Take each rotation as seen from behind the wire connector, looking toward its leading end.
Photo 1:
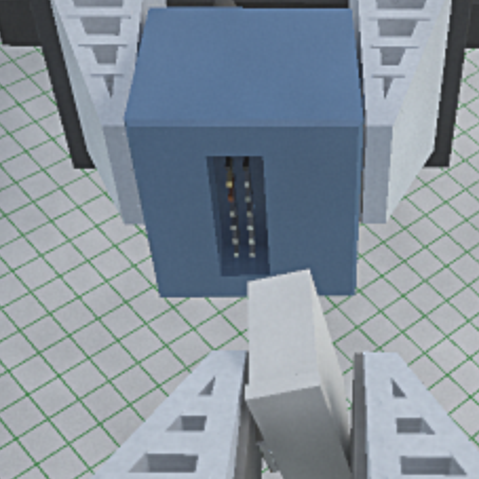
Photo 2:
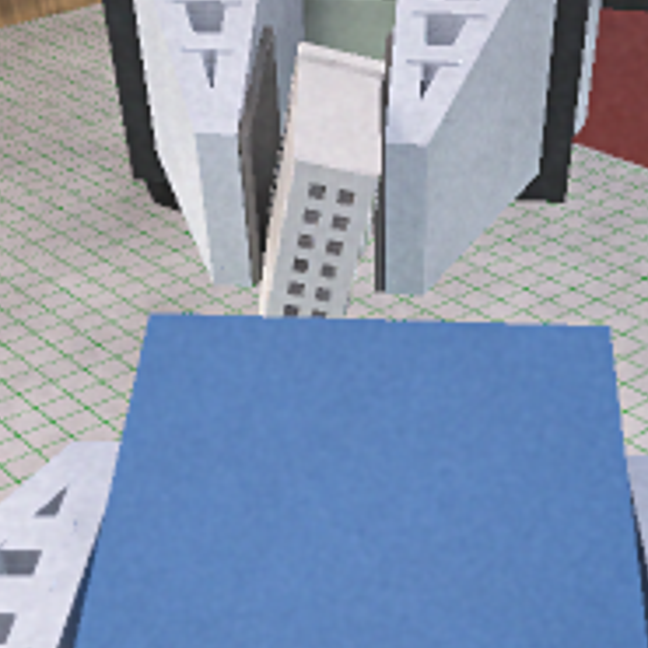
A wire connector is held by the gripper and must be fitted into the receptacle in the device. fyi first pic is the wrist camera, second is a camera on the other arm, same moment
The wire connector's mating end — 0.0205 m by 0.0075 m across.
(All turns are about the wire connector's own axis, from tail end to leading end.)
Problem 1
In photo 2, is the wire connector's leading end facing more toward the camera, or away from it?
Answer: Toward
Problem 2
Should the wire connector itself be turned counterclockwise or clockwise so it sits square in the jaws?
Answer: Clockwise
